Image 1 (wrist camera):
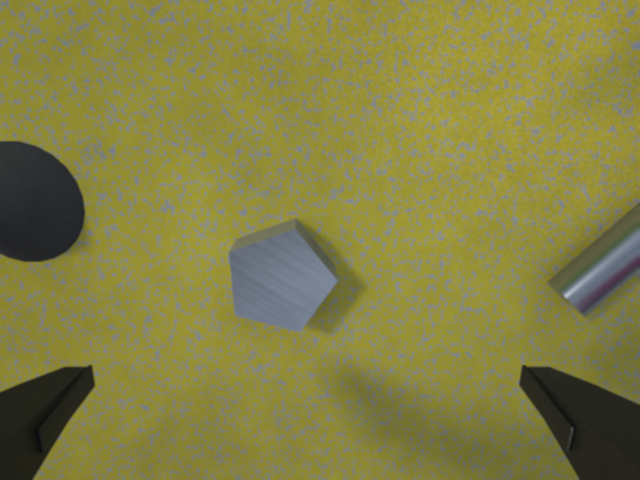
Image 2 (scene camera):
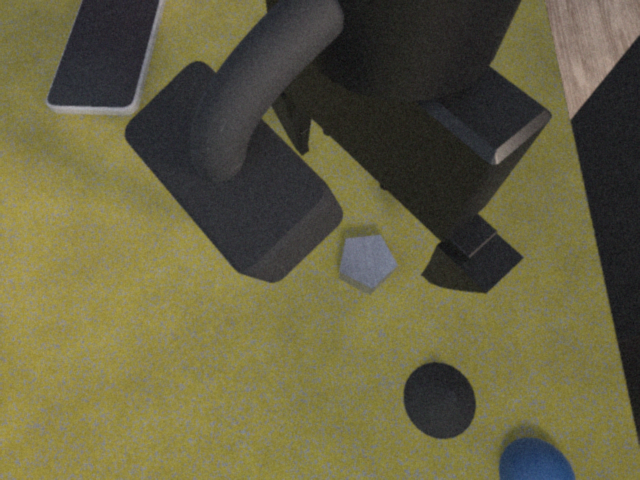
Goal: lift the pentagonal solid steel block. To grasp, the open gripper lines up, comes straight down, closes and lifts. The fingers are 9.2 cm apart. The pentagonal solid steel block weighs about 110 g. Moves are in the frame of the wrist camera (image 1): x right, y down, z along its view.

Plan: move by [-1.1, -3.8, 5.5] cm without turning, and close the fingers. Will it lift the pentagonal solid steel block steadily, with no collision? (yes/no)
no
